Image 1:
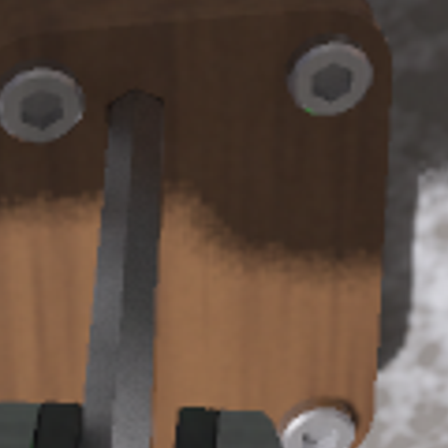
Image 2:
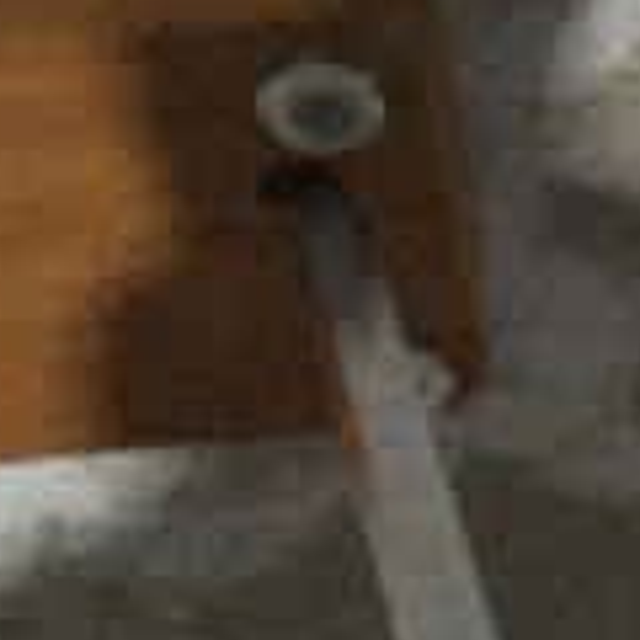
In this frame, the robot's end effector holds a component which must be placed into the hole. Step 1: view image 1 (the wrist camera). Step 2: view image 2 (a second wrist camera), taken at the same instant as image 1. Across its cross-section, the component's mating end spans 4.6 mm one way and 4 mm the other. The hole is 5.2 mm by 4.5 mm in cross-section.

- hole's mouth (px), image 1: [135, 116]
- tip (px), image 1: [138, 115]
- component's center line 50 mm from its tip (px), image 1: [119, 410]
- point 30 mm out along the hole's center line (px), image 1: [206, 348]
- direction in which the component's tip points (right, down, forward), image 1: [-0.08, -0.44, 0.89]
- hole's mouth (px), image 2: [300, 191]
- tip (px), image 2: [319, 209]
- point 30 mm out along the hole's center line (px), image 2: [288, 609]
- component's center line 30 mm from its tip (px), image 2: [416, 537]
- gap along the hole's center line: 1.6 mm
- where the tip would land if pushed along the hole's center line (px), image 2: [320, 189]
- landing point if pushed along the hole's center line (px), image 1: [135, 104]
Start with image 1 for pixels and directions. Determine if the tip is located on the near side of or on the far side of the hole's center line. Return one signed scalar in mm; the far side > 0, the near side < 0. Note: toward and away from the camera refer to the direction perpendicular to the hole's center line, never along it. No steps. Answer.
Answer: -1.1
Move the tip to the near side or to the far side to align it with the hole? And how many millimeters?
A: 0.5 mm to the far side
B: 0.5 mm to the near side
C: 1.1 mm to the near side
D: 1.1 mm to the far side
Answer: D
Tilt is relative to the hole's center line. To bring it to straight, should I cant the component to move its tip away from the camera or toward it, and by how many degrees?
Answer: Tip toward the camera, 15°
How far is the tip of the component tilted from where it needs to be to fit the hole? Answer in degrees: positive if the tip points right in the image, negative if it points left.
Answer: +7°
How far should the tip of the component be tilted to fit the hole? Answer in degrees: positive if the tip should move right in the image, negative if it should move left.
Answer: -7°
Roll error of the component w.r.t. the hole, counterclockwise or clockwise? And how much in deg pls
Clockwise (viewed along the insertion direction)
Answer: counterclockwise, 2°
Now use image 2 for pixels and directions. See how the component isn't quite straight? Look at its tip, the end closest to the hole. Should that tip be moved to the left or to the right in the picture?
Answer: Right
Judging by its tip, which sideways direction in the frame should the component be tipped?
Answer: Right
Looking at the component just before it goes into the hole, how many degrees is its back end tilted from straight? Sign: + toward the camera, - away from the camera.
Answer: +13°
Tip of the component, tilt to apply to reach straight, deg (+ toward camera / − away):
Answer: 13°
